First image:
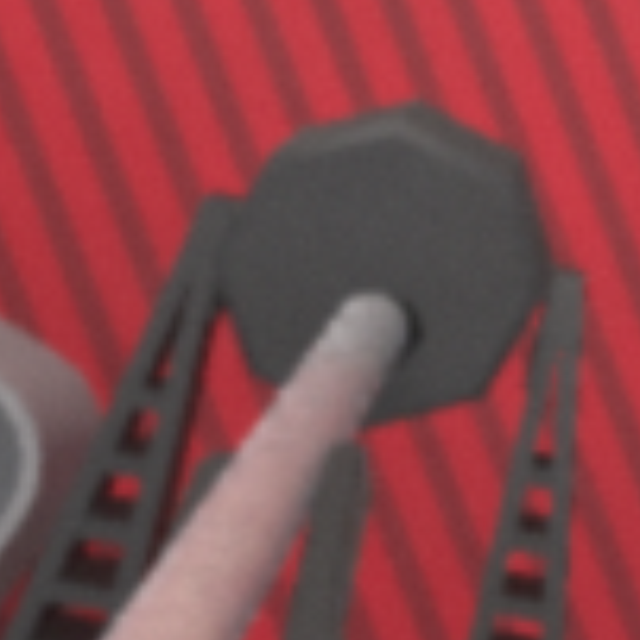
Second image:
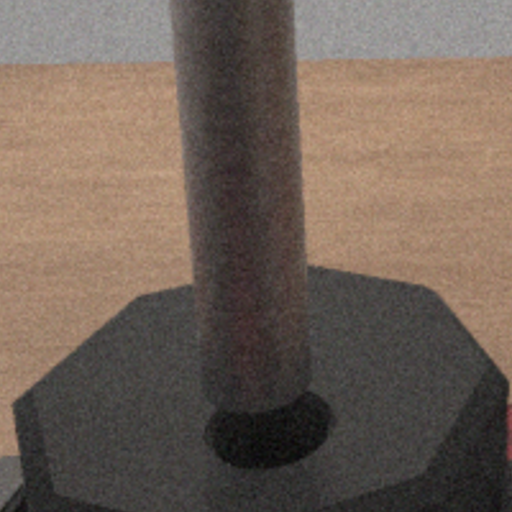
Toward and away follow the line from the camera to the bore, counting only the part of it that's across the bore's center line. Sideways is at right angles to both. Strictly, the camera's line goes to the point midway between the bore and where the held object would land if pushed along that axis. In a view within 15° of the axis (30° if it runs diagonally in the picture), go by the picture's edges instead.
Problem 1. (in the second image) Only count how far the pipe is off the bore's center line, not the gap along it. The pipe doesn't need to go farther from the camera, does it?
No, it doesn't.

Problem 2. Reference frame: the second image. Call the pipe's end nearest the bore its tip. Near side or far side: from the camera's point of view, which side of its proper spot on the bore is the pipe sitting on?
Far side

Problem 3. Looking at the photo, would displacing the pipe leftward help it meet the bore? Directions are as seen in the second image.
No

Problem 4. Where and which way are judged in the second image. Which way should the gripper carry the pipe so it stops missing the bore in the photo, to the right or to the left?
It should carry it to the right.
